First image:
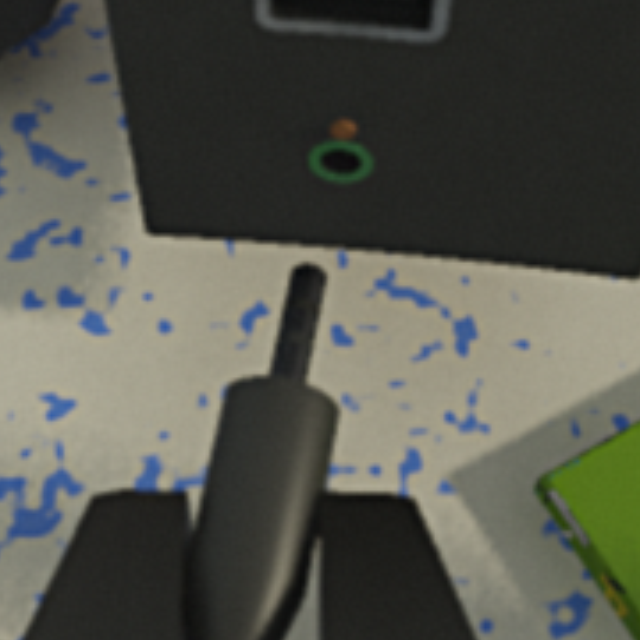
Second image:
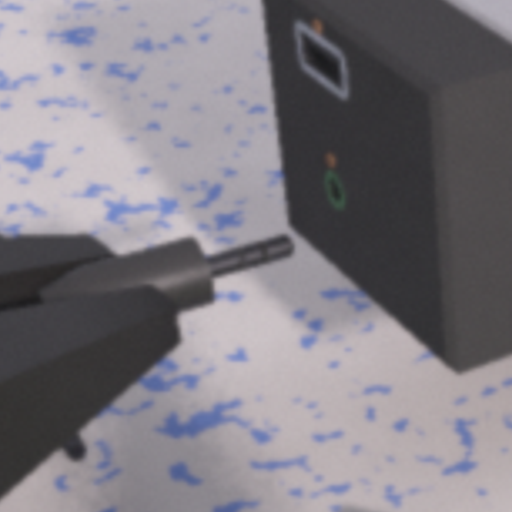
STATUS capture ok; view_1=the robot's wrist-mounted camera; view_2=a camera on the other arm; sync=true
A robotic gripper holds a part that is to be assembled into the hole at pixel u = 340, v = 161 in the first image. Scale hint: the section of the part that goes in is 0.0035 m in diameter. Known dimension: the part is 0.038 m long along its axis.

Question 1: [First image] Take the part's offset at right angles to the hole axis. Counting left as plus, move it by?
-1.8 mm
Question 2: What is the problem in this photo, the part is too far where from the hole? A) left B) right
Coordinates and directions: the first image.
A
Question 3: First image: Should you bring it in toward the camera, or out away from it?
In toward the camera
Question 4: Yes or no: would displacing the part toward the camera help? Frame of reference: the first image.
Yes
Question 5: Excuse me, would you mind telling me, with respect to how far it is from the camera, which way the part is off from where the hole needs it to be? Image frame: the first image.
Too far from the camera
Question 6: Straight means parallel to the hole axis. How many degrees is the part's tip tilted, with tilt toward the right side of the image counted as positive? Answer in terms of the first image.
5°
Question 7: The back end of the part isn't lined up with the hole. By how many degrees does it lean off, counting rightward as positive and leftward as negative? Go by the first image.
-5°
